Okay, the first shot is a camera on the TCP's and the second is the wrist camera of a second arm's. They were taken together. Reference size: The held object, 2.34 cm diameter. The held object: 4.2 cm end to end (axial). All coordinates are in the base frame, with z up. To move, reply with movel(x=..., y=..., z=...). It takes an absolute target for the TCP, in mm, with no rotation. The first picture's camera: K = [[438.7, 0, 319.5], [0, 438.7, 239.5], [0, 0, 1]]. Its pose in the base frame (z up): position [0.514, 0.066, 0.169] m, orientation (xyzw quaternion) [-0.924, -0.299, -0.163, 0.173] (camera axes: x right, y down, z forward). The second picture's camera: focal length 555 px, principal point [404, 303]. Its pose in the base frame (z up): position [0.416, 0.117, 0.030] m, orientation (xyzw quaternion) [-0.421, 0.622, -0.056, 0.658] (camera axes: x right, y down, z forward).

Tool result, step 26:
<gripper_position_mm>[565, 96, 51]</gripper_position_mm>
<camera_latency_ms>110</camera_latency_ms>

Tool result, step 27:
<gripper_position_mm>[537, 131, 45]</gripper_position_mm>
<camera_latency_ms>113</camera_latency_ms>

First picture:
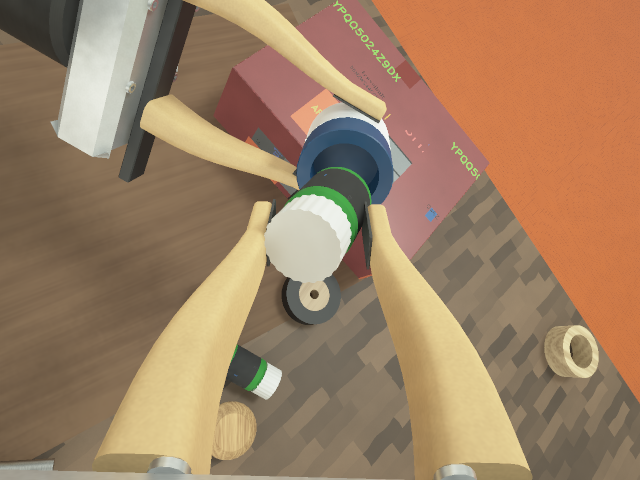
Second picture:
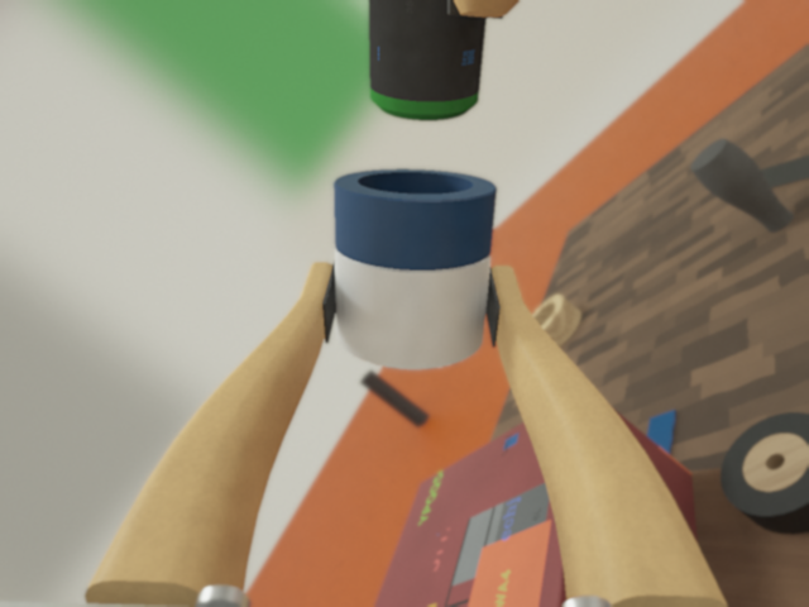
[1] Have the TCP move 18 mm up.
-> movel(x=537, y=131, z=63)

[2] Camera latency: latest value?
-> 113 ms
